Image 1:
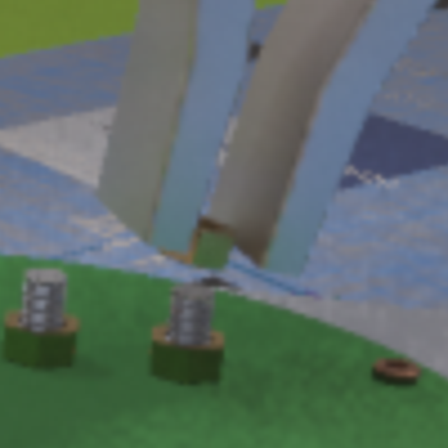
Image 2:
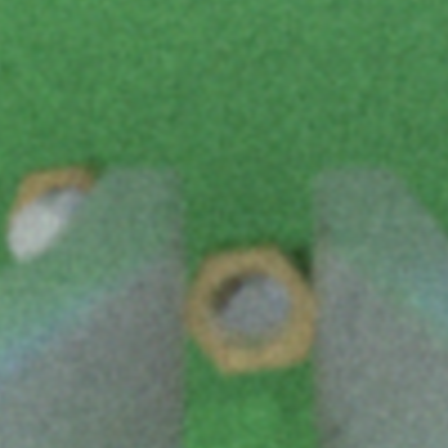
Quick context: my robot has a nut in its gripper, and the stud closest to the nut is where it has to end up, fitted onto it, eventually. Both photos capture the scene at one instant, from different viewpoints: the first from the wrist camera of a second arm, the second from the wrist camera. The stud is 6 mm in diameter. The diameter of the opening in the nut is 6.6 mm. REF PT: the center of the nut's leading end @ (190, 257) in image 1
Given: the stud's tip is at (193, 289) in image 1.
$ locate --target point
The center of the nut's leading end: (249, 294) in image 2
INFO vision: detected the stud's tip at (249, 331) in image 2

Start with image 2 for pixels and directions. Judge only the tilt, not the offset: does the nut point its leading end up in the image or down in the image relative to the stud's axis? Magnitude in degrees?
0.4° up
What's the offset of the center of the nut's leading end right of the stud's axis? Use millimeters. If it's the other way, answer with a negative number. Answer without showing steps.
1
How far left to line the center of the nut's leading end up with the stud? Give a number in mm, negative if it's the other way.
1
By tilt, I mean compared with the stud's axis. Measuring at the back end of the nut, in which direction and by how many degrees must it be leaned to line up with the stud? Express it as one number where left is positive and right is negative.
+11.9°
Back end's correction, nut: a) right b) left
b
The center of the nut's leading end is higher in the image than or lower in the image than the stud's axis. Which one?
Higher
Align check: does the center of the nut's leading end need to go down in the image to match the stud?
Yes
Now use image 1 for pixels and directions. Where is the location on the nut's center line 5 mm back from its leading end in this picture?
(201, 223)
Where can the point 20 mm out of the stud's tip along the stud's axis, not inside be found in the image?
(210, 145)
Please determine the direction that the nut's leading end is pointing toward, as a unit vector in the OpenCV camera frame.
[-0.31, 0.94, 0.17]
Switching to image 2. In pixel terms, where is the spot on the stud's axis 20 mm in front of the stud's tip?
(193, 405)
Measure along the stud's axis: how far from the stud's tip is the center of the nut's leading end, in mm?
3 mm
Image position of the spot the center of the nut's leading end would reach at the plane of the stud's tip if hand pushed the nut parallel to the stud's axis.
(257, 285)
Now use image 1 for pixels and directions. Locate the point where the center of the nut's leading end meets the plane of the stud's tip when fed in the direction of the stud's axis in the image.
(187, 279)
